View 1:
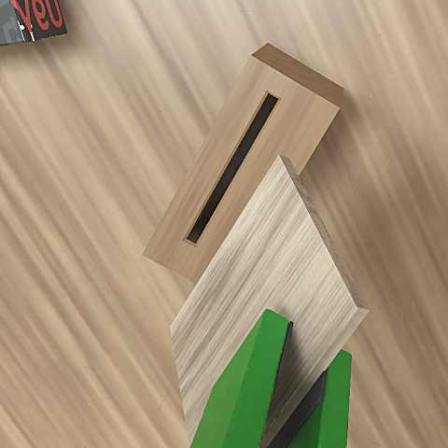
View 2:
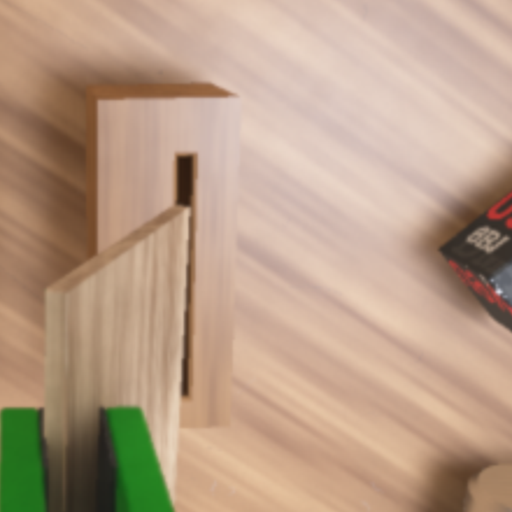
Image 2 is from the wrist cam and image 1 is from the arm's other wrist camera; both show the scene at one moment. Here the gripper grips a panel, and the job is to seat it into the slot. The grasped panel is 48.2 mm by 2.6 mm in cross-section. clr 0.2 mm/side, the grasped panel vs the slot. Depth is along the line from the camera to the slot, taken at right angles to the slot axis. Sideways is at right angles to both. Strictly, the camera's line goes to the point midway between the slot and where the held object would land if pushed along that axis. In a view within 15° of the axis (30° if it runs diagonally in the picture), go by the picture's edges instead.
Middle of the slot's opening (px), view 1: (230, 172)
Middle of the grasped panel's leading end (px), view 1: (226, 245)
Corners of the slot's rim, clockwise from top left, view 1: (267, 93), (278, 99), (195, 245), (185, 239)
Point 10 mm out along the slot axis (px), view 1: (221, 184)
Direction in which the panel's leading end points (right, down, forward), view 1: [-0.37, -0.51, 0.78]
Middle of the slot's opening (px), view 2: (183, 281)
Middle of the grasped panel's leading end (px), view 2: (174, 360)
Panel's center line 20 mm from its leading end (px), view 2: (130, 410)
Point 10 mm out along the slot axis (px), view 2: (193, 297)
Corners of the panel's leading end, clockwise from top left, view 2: (172, 205), (189, 206), (175, 504), (159, 500)
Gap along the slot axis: 38.1 mm
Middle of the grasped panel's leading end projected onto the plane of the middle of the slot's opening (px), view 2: (140, 284)
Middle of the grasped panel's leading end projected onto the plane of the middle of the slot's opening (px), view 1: (258, 185)

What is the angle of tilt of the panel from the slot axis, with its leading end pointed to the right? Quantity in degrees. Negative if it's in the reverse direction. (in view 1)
-26

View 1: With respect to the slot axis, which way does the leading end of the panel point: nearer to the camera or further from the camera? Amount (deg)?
1° nearer

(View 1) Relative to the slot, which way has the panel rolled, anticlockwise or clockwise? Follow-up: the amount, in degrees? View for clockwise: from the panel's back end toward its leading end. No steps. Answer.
2° clockwise

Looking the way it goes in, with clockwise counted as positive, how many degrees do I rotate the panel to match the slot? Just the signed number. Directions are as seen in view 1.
-2

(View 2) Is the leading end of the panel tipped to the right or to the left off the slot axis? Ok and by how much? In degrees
23° right

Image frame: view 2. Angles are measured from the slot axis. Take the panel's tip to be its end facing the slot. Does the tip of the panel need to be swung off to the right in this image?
No.
